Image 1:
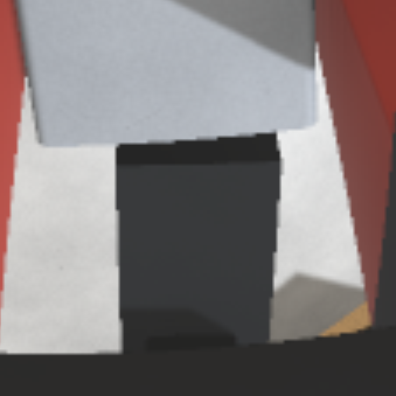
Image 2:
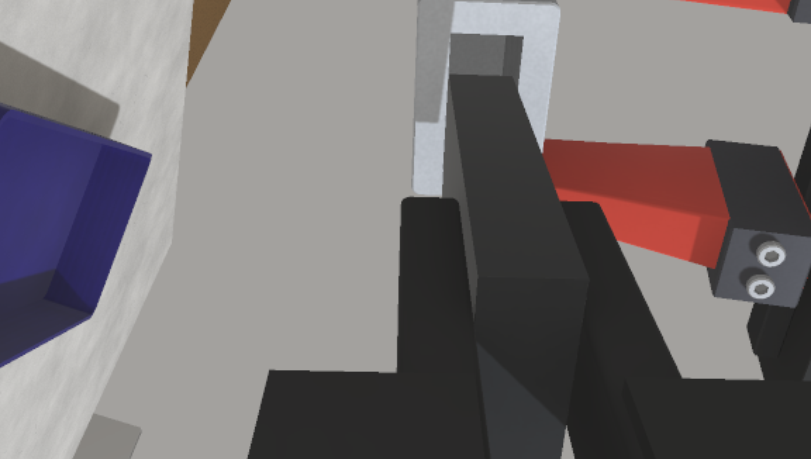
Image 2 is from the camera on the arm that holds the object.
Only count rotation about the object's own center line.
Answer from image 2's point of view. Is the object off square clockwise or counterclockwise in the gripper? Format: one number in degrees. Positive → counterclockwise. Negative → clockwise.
0
